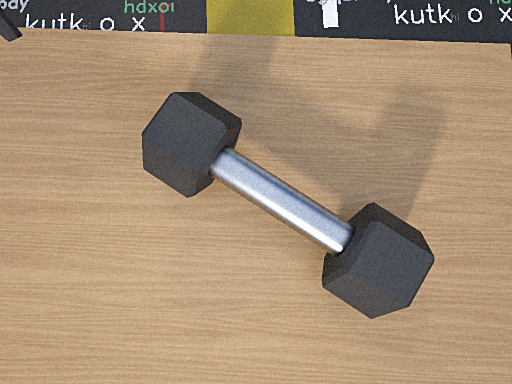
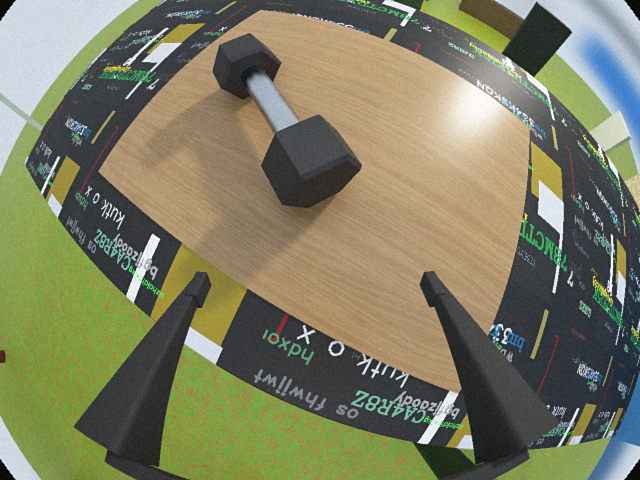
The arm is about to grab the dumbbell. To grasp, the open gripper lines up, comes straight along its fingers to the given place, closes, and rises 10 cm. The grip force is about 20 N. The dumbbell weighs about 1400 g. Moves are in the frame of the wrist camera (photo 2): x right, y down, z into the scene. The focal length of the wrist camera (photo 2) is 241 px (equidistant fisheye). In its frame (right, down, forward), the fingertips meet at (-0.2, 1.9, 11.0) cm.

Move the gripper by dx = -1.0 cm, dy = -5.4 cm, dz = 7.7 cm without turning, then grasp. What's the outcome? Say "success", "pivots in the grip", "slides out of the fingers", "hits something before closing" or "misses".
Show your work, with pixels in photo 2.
Open fingertips: (241, 196) and (370, 196)
Their height above the table: 0.7 cm
Way in: clear.
The fingers overlap it by 2.5 cm from their tips.
They meet a corner or a slope.
That's too steep for friction to hold.
Answer: slides out of the fingers

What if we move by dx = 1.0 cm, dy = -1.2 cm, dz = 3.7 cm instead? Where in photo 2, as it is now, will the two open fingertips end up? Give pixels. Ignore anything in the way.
(248, 250) and (412, 250)

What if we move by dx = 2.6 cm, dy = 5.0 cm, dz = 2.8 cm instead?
(274, 352) and (433, 343)

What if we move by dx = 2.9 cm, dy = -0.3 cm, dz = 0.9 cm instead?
(269, 272) and (459, 268)

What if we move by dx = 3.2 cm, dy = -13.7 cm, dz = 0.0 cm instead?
(283, 42) and (445, 59)

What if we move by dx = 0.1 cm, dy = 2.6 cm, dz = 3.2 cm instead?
(236, 311) and (400, 310)

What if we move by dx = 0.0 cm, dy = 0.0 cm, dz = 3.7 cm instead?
(234, 270) and (398, 269)

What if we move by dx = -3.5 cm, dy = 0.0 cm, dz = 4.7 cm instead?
(194, 266) and (342, 268)
